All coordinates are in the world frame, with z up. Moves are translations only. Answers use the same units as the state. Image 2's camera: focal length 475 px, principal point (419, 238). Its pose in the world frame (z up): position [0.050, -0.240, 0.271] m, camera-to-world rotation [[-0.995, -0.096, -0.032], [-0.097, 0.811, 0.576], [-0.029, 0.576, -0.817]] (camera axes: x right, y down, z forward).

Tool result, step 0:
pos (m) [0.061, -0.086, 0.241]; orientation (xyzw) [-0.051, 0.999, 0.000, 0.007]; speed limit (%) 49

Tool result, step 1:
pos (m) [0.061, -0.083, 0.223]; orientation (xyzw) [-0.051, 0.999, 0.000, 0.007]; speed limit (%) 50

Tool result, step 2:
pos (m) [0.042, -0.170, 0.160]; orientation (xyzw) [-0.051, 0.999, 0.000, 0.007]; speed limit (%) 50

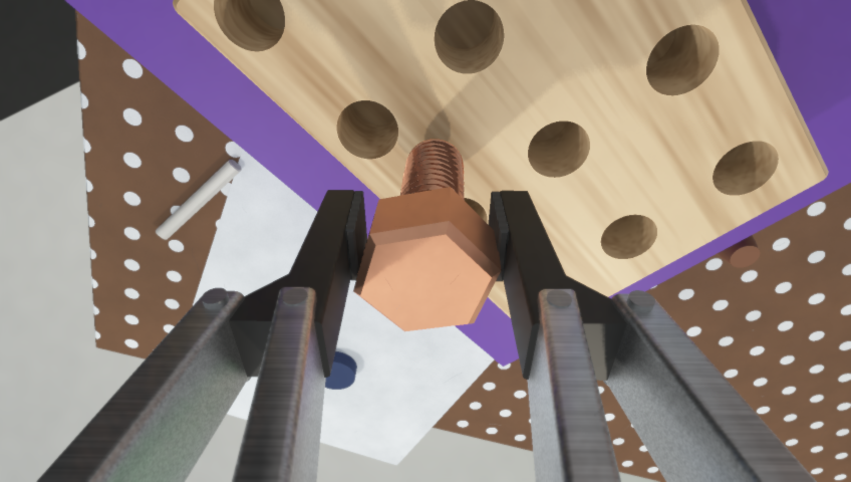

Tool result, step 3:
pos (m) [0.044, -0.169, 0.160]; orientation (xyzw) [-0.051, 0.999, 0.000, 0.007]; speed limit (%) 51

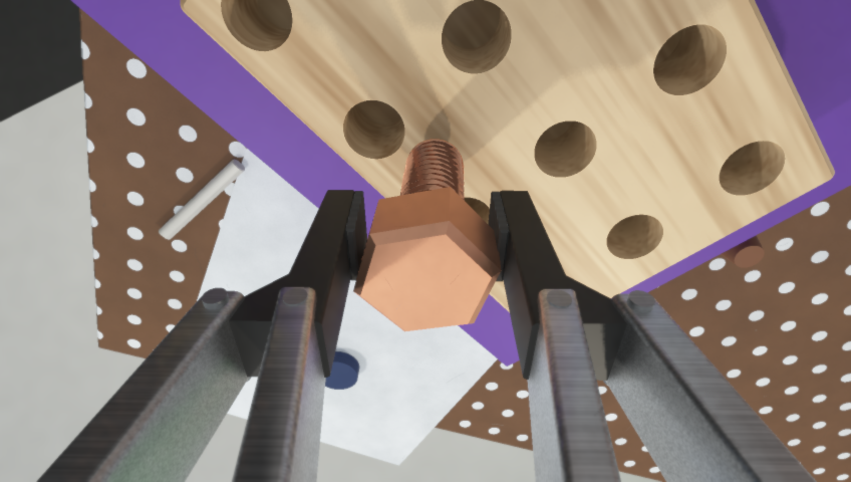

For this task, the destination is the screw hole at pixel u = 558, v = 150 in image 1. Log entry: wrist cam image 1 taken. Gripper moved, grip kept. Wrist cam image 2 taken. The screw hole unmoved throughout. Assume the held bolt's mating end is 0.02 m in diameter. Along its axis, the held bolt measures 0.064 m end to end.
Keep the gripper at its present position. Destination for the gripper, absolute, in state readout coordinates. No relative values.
[0.044, -0.169, 0.160]
